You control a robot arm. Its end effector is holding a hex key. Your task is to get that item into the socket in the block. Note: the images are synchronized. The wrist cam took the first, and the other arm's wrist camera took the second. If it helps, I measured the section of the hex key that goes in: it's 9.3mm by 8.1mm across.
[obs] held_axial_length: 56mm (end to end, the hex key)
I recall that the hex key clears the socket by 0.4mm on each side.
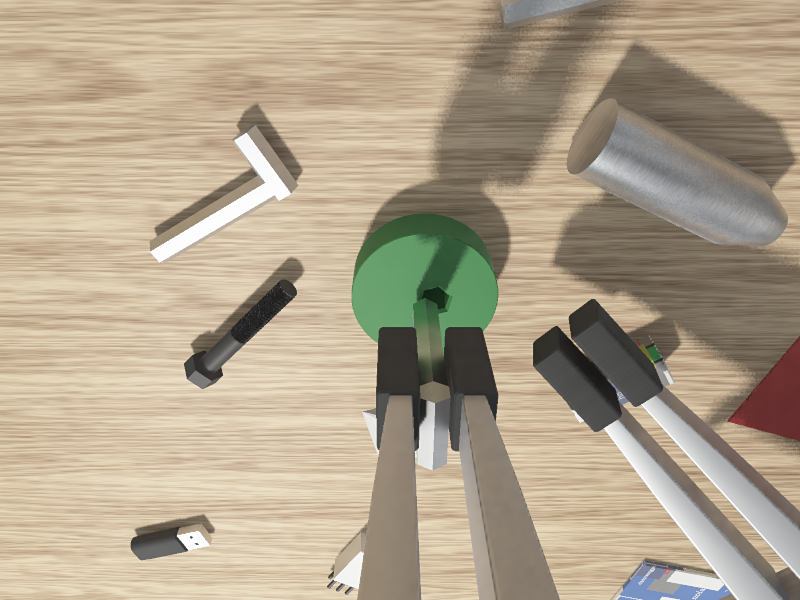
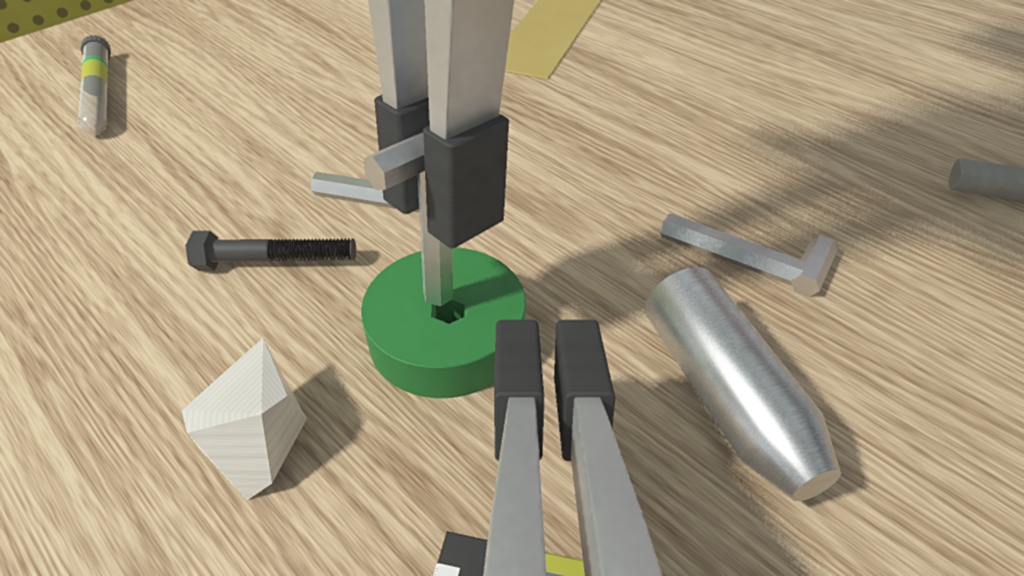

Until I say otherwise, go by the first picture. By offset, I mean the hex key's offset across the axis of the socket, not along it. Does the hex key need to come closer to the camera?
Yes.
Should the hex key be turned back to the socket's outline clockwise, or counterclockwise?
clockwise
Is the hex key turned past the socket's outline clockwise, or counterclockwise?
counterclockwise
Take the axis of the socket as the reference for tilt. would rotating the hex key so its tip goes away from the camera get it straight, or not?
no
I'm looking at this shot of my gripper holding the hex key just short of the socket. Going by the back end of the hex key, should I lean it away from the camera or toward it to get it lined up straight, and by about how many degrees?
Away from the camera, 4°
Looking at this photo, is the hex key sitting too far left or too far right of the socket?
It's sitting too far left.
